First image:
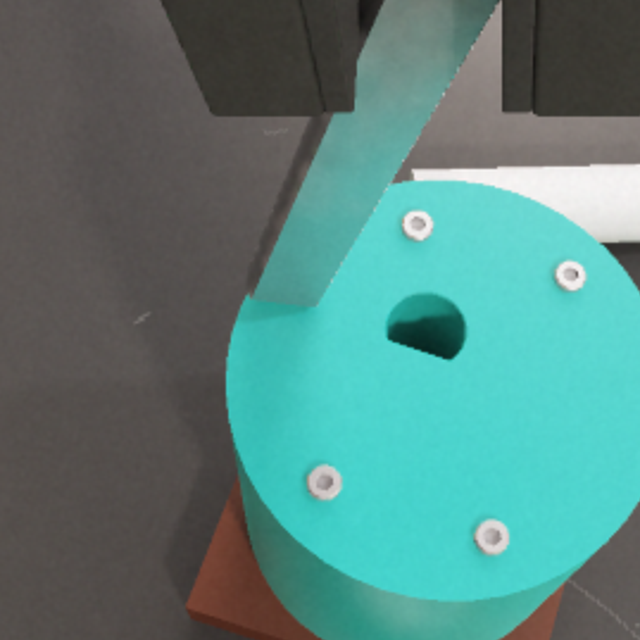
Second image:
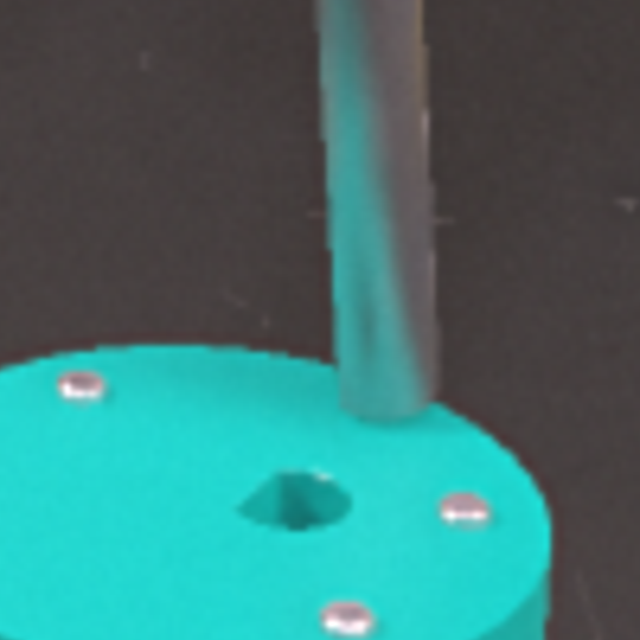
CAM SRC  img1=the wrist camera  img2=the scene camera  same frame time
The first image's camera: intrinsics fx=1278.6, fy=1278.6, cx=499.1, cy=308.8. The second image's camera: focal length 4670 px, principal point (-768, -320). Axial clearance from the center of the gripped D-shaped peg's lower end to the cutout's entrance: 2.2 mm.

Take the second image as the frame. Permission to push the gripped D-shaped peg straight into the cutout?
Not yet. Tilt the gripped D-shaped peg's tail end 5 degrees to the right and 10 degrees further from the camera, pivoting on its bottom. Roll it 16 degrees clockwise, as seen from its tail end. Move the gripped D-shaped peg 8 mm to the left and 19 mm nearer to the camera. Then push it straight in.
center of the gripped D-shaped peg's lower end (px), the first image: (284, 283)
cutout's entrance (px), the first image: (426, 329)
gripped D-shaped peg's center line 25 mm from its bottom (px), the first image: (319, 214)
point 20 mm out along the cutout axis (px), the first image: (440, 271)
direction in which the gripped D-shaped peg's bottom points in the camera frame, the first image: [-0.31, 0.31, 0.90]
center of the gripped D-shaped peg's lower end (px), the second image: (381, 386)
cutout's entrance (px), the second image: (288, 497)
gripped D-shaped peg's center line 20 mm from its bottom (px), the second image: (372, 216)
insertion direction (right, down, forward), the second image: [0.04, 0.94, 0.35]
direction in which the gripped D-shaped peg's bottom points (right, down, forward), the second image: [0.16, 0.87, 0.47]
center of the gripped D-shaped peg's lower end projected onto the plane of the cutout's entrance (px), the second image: (380, 406)
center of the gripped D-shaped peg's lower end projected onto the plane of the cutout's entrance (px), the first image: (284, 289)

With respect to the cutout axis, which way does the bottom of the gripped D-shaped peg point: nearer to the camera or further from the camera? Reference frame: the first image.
further

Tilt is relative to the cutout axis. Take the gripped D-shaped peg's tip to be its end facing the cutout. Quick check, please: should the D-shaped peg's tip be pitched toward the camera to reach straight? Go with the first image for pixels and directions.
Yes
